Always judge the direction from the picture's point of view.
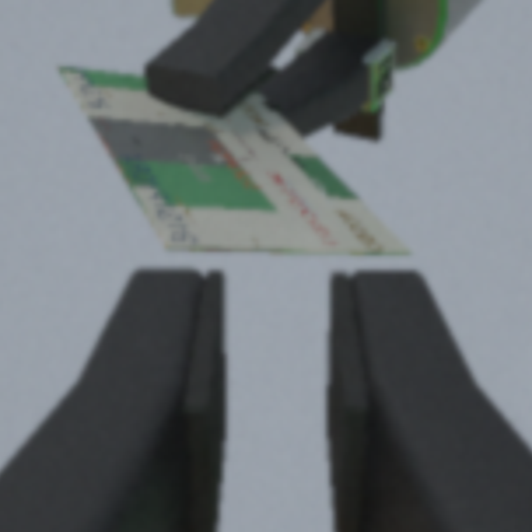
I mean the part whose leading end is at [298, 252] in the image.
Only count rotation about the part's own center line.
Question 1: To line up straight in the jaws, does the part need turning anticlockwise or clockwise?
anticlockwise

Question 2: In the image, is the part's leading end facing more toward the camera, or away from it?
toward
